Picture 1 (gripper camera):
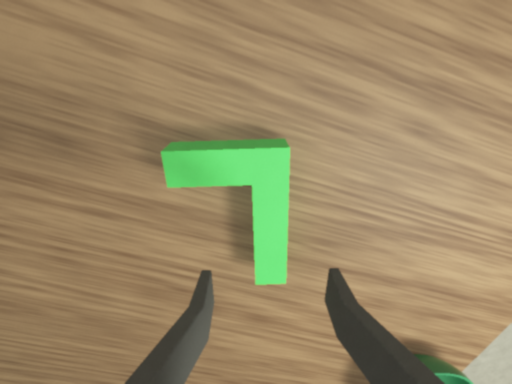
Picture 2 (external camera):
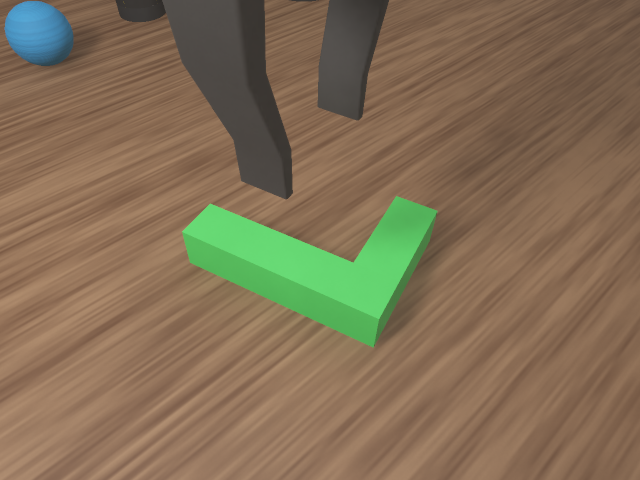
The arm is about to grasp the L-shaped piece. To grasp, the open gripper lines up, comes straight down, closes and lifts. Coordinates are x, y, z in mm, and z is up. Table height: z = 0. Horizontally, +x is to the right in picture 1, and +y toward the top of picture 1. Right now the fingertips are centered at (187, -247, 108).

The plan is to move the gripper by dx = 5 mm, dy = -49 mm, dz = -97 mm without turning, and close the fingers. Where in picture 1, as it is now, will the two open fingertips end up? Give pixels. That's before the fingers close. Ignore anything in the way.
(234, 250) and (299, 249)

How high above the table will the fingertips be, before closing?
11 mm

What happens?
It's held firmly, and lifts cleanly.
